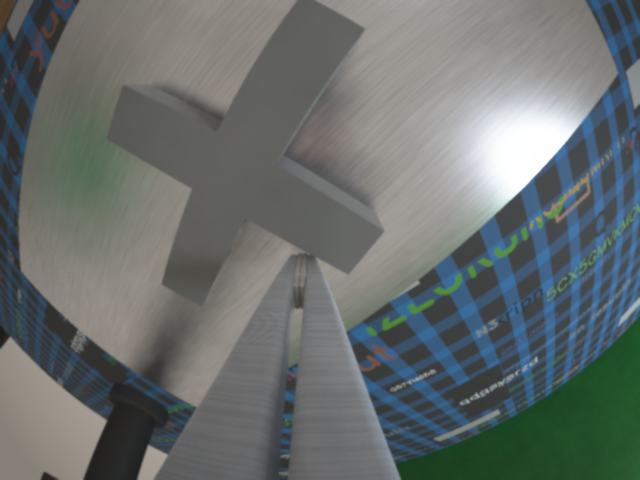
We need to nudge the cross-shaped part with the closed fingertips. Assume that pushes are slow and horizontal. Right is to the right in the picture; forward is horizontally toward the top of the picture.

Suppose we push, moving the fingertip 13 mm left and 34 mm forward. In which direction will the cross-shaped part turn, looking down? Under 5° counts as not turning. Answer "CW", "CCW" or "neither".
CCW
